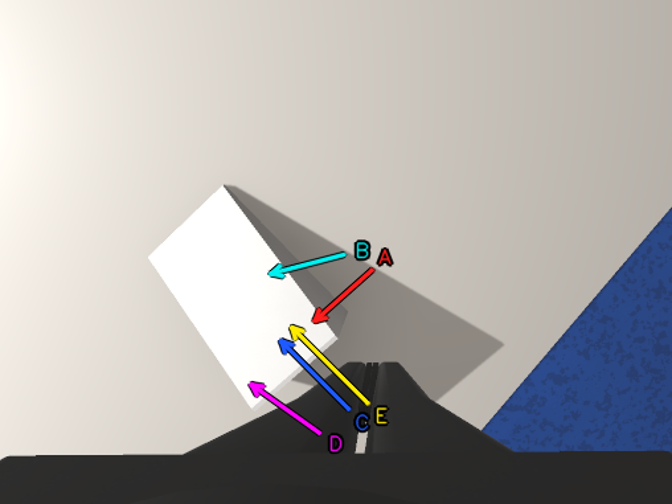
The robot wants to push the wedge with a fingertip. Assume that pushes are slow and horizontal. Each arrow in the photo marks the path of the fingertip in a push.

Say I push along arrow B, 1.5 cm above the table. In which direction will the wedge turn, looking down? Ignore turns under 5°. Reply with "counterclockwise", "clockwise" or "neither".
counterclockwise
